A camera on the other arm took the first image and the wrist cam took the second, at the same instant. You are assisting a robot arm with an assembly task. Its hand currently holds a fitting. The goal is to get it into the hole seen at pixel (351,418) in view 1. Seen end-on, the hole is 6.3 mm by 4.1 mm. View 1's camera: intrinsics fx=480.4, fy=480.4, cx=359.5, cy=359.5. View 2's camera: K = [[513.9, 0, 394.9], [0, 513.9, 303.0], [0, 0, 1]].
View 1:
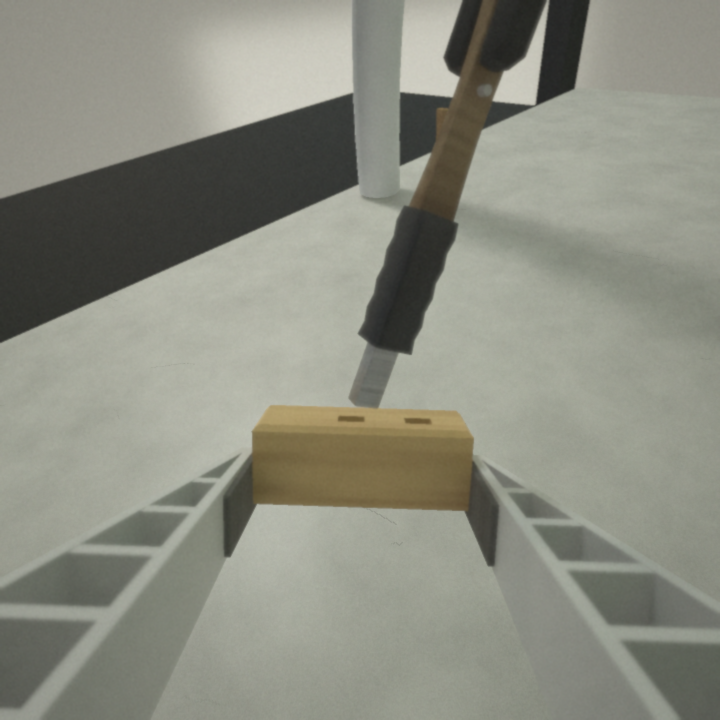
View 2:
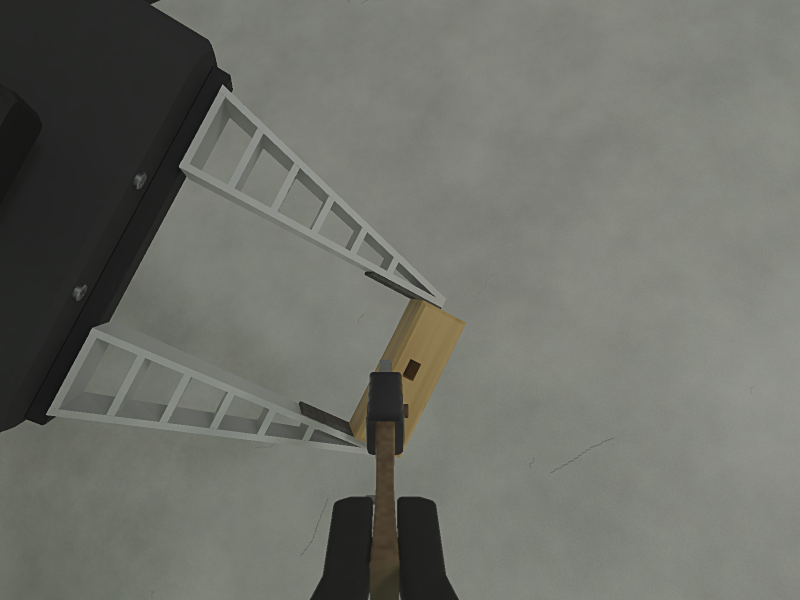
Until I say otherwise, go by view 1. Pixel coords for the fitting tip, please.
(362, 403)
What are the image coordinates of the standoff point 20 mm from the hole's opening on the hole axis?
(353, 334)
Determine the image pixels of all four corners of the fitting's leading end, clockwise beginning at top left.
(347, 398), (370, 401), (378, 409), (354, 406)
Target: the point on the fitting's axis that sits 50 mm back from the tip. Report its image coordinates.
(449, 164)
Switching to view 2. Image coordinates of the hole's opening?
(411, 370)
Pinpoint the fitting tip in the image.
(385, 368)
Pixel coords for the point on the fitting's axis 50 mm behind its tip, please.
(385, 461)
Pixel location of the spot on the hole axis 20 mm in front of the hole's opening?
(427, 381)
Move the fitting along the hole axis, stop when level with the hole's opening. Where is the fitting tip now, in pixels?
(381, 364)
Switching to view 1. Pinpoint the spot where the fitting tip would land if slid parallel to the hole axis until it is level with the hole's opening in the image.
(362, 434)
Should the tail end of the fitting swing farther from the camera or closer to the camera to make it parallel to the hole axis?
farther
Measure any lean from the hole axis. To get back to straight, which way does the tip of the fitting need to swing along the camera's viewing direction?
Toward the camera
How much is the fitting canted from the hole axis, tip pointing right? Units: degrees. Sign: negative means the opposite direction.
-17
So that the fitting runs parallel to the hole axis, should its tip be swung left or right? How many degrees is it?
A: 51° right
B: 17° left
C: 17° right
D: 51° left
C
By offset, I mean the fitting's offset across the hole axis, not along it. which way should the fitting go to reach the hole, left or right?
left
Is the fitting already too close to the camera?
Yes
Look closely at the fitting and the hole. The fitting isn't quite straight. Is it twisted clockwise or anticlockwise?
anticlockwise
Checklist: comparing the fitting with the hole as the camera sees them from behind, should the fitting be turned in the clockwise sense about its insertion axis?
Yes
